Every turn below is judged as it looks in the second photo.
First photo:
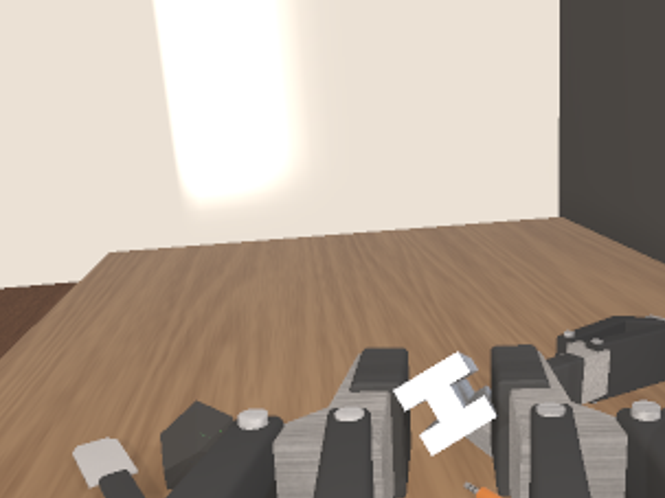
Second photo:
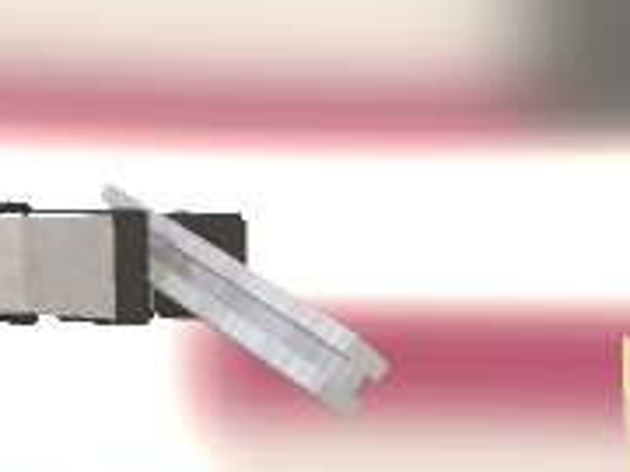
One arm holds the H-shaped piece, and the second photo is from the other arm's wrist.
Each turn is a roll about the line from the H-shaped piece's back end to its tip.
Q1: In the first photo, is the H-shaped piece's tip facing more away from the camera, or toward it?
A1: away

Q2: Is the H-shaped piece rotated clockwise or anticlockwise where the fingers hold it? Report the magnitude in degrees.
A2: clockwise, 30 degrees
